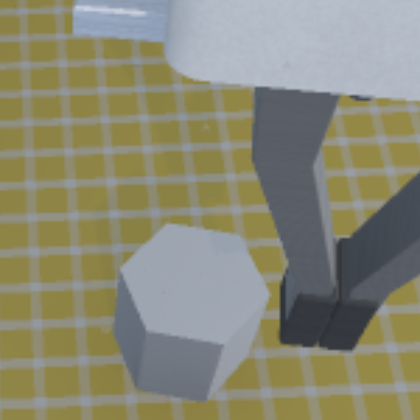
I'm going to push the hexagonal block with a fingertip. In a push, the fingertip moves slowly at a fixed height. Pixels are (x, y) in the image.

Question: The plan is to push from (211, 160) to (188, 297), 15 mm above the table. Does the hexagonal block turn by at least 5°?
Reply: No
